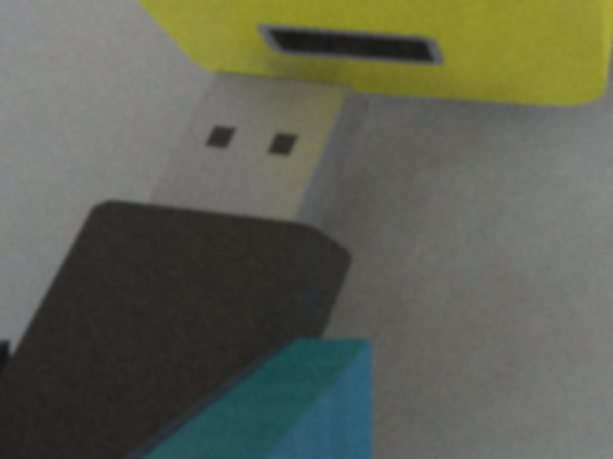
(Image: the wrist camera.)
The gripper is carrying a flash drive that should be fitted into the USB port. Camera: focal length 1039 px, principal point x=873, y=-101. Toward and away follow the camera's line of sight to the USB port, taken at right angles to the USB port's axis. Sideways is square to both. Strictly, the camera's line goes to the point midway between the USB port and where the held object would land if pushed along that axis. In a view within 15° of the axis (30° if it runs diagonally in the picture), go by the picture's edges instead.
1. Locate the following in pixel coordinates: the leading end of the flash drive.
x=294, y=87
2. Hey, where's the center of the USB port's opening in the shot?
x=353, y=45
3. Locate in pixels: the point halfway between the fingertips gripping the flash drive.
x=147, y=433
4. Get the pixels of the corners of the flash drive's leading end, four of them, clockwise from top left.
x=214, y=68, x=350, y=83, x=372, y=105, x=240, y=90
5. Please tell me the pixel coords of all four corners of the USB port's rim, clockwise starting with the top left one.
x=265, y=27, x=426, y=39, x=435, y=62, x=282, y=51
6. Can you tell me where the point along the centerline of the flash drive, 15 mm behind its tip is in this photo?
x=212, y=265
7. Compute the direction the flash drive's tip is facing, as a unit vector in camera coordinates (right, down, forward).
[0.12, -0.82, 0.56]
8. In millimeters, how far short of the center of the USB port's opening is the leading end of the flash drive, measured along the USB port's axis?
2 mm
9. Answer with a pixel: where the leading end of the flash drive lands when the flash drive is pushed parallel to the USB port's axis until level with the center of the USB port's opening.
x=302, y=61
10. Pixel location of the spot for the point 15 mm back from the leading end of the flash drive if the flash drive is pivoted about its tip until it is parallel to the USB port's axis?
x=239, y=268
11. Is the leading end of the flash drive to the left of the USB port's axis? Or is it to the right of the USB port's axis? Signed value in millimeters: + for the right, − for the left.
-3
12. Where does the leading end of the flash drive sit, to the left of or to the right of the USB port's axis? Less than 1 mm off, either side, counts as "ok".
Left
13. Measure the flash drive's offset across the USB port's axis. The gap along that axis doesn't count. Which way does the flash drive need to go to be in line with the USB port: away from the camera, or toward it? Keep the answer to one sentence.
It needs to go toward the camera.
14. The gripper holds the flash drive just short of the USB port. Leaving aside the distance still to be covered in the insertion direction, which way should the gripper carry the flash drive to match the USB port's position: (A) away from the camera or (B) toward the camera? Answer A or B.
B
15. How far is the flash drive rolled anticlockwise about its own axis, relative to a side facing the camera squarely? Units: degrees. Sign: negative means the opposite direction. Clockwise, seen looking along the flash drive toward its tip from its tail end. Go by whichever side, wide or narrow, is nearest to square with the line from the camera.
33
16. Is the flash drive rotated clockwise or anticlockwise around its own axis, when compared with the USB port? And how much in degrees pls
11° anticlockwise
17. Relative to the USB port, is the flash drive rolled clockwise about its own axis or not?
No
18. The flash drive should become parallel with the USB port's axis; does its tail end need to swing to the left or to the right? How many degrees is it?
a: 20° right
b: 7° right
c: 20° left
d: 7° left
b
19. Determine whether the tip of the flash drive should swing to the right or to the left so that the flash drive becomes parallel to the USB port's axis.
Left
